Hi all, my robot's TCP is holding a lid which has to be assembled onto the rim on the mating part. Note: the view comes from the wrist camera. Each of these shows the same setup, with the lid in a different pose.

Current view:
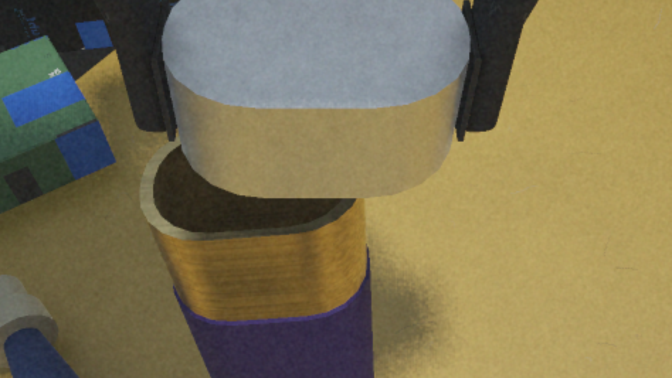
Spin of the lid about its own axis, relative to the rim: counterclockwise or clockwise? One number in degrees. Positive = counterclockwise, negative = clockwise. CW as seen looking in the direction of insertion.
-2
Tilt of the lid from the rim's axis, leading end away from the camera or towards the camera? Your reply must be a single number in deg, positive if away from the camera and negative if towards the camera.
1
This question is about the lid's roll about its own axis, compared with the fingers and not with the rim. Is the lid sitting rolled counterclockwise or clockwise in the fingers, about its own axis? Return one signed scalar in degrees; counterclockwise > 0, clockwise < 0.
0

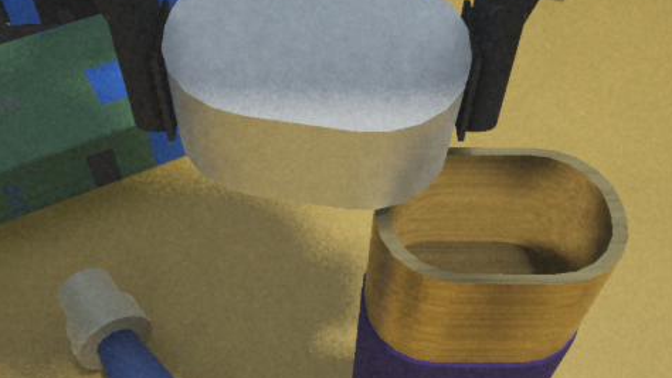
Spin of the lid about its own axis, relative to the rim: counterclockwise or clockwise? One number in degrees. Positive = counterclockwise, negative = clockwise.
-9
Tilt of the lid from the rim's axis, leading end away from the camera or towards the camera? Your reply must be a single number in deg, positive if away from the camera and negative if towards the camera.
4
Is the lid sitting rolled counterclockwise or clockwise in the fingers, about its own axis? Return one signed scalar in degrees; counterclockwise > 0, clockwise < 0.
-9

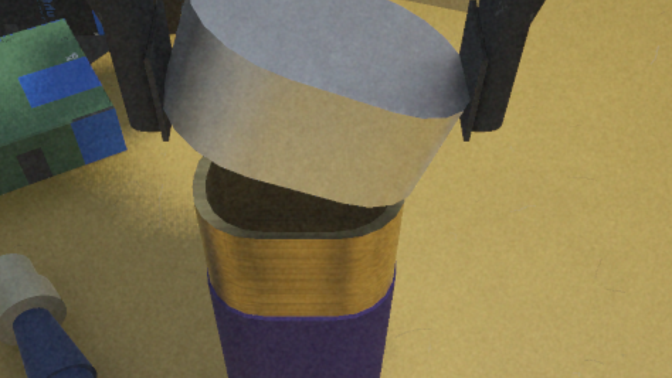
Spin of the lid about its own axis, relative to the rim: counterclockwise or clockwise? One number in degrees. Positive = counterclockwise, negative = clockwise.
0
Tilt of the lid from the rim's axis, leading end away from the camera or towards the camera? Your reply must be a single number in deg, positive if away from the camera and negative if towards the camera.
-6
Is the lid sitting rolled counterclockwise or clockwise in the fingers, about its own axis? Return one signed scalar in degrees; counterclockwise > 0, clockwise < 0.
1

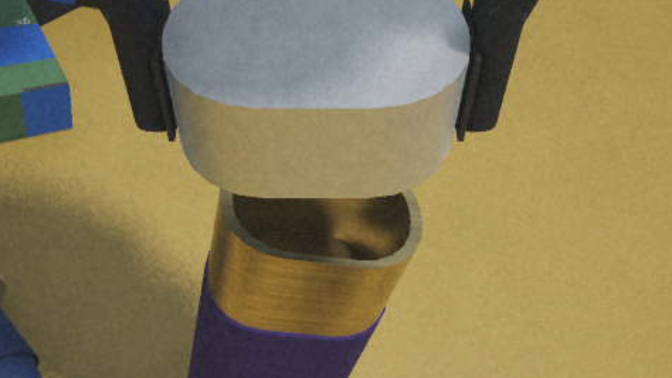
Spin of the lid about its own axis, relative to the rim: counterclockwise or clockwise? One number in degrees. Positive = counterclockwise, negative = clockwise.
-1
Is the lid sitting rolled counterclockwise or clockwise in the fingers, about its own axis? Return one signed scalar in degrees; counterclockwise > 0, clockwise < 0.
0

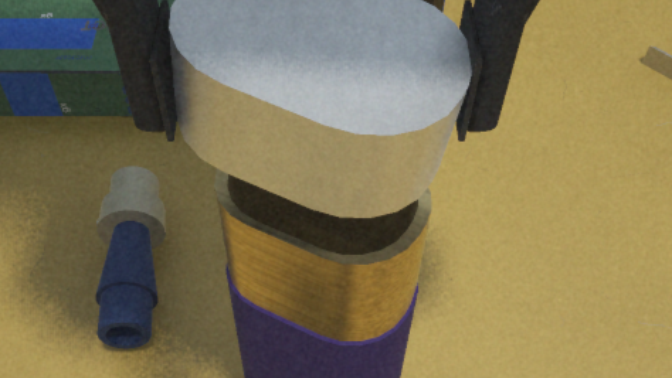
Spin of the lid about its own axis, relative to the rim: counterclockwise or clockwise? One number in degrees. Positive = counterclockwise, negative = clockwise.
4
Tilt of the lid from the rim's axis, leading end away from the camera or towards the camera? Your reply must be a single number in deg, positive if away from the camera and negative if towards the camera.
2
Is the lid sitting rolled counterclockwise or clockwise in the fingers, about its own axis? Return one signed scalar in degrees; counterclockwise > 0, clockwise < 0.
-25

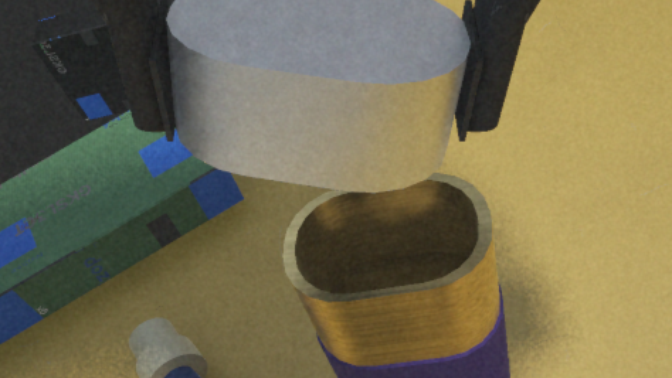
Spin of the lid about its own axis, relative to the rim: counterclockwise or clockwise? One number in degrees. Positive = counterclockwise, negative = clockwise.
-8
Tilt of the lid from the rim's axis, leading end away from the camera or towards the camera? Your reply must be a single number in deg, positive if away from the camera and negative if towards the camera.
-7
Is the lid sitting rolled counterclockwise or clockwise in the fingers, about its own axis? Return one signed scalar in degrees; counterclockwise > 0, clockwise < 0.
-9

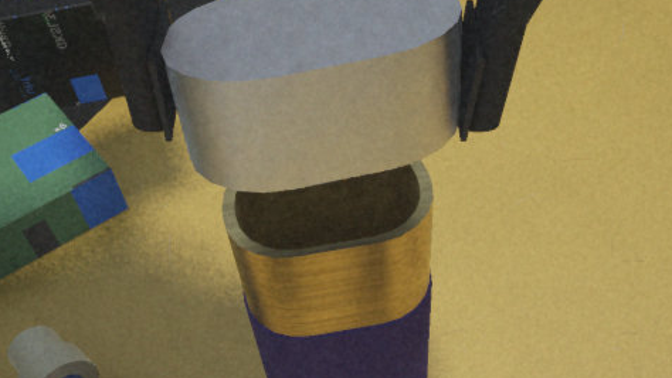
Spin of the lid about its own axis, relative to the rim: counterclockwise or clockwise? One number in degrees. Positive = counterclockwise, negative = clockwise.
4
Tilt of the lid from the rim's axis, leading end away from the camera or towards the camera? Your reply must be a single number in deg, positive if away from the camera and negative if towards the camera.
-10
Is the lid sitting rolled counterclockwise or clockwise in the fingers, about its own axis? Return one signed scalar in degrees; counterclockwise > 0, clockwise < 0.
11

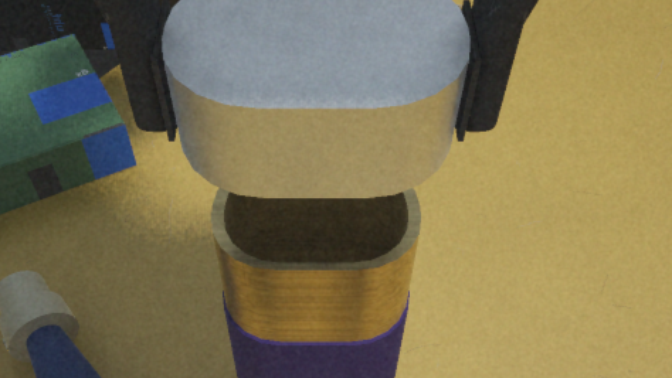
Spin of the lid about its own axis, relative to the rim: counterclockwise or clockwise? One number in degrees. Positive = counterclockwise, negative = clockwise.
0
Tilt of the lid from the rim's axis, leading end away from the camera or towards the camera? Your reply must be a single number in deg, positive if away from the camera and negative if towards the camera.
0
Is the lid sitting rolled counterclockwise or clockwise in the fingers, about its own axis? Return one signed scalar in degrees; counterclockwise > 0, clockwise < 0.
0
